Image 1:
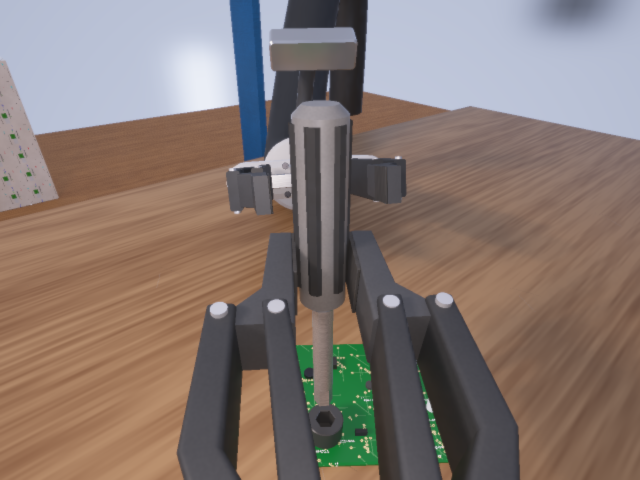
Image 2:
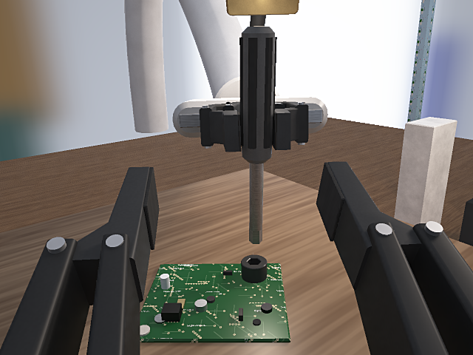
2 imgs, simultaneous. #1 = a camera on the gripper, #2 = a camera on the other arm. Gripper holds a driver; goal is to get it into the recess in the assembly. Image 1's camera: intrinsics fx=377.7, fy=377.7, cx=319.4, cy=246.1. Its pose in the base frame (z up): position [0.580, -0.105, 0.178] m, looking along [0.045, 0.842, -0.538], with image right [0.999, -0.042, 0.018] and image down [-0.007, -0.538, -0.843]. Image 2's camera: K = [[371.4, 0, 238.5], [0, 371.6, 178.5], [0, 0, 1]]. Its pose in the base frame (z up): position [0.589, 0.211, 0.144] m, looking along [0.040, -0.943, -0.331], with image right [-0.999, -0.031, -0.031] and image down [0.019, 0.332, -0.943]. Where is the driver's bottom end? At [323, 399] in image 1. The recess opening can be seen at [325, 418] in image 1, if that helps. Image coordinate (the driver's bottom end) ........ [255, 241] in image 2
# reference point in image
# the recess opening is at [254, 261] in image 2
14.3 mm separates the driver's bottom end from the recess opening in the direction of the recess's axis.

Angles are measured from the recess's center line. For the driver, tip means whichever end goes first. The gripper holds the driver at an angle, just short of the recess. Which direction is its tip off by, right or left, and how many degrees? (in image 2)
Left, 2 degrees
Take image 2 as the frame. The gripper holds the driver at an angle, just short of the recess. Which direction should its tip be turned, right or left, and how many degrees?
Right, 2 degrees
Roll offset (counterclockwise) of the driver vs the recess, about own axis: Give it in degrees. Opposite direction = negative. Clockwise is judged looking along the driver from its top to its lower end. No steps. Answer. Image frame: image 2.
3
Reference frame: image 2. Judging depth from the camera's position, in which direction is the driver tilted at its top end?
Toward the camera's position
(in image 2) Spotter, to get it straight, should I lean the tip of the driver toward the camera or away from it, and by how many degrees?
Toward the camera, 3°
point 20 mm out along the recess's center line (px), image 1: [326, 391]
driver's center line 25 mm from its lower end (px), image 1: [323, 359]
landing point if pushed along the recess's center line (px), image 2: [256, 261]
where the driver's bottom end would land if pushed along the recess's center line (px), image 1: [322, 418]
